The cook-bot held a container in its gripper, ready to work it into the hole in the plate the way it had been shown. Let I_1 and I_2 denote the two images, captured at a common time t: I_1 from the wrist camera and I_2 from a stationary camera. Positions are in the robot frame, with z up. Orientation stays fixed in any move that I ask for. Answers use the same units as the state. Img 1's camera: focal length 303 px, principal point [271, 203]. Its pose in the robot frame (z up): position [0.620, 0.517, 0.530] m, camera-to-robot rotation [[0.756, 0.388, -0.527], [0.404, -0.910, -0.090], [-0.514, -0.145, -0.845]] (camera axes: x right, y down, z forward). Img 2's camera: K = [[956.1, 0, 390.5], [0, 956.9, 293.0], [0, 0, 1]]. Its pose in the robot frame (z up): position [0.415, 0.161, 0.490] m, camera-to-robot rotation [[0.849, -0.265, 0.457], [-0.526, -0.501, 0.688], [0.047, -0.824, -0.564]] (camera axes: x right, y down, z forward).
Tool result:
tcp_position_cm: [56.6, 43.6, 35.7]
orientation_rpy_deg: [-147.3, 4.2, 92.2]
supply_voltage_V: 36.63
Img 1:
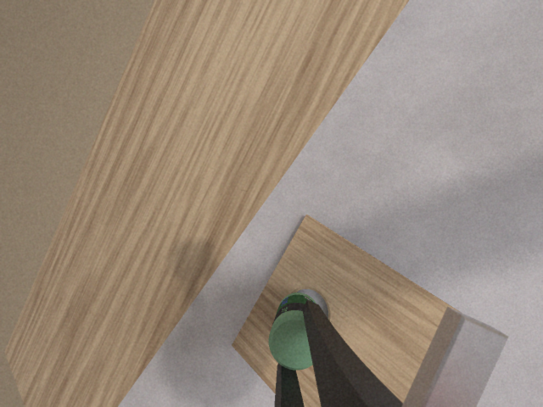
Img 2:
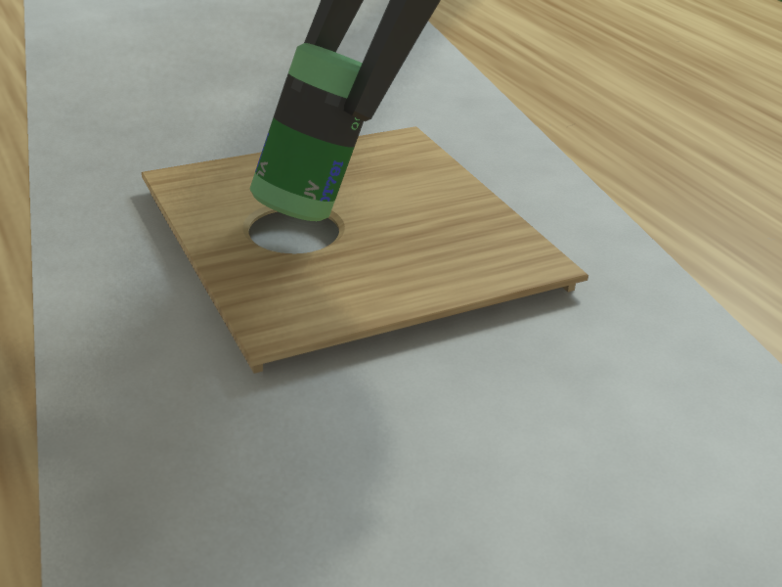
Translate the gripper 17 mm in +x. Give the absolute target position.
[58.3, 43.6, 35.7]
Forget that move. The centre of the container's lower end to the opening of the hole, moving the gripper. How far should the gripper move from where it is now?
[0.3, 0.1, -0.9]
